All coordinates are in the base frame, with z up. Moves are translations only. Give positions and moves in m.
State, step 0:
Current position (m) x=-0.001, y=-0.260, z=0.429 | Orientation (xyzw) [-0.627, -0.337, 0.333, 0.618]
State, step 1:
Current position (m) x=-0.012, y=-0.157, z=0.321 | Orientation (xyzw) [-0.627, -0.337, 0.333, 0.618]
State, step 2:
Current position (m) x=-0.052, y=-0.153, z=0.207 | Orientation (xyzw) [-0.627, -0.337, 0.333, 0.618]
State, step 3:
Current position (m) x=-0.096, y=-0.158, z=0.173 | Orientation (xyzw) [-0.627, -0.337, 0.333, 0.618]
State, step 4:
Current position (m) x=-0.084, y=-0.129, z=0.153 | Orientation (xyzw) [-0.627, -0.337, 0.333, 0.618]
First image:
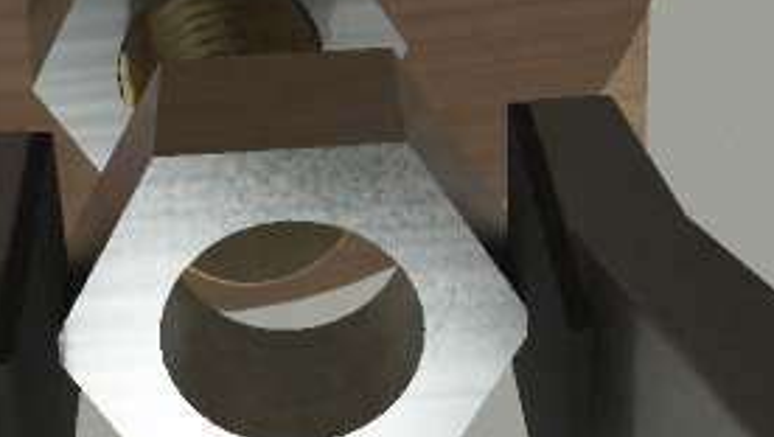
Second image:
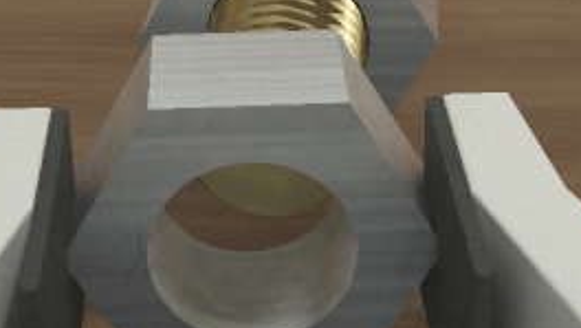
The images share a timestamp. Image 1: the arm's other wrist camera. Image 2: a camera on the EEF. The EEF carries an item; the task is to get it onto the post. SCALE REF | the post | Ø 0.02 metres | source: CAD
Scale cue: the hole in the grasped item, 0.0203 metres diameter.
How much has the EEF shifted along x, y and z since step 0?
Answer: x=-0.083, y=0.131, z=-0.276
